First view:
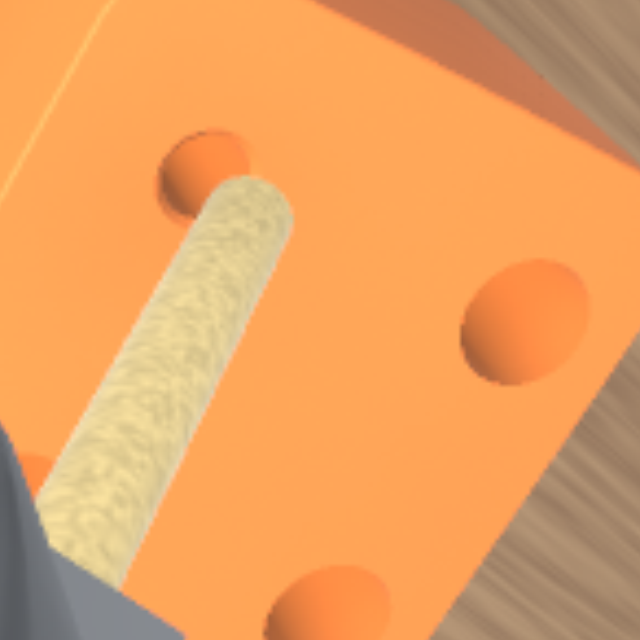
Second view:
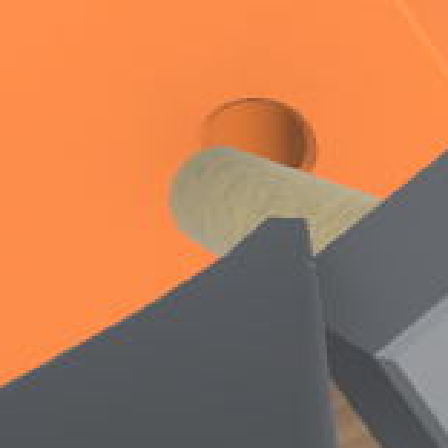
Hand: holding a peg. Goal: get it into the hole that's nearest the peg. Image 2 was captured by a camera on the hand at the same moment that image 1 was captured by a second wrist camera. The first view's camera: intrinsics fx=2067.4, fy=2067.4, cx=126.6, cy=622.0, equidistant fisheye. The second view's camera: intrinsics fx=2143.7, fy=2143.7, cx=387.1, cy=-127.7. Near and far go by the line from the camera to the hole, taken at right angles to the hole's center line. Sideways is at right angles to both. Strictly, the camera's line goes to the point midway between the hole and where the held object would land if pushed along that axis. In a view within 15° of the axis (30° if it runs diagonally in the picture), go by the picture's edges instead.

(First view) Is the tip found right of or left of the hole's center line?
right

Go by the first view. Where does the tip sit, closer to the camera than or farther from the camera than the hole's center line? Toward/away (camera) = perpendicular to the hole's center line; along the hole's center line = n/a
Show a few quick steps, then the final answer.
The first view: tip at (249, 216), hole at (208, 180)
The second view: tip at (219, 197), hole at (254, 151)
Let g be the gap along the axis, d the offset away from the first view's camera, and s the offset to the right in the first view
s ≈ 1.0 mm
In the first view it looks 4.5 mm out along the axis: 0.5 g + 0.87 d = 4.5
In the second view it looks -2.6 mm across the axis (right is positive): -0.99 d + 0.11 s = -2.6
Solving: g = 4.2 mm, d = 2.7 mm
Answer: farther

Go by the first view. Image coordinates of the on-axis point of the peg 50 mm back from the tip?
(74, 547)

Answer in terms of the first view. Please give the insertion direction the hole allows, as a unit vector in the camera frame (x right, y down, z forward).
[-0.25, -0.58, 0.77]

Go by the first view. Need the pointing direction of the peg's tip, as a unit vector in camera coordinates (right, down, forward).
[0.27, -0.59, 0.76]

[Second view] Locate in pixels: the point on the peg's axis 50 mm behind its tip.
(417, 288)

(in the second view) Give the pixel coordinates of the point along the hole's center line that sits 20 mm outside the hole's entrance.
(253, 311)

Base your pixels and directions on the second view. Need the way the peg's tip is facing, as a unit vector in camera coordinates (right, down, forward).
[-0.28, 0.05, 0.96]

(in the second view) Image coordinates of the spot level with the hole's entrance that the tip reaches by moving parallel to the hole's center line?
(220, 165)

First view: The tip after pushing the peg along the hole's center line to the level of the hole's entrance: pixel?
(234, 195)

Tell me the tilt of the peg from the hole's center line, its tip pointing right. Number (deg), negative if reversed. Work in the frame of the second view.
-12

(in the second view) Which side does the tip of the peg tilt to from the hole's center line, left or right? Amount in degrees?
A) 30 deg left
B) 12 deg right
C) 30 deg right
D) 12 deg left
D

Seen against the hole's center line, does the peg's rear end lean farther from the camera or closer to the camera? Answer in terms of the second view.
closer
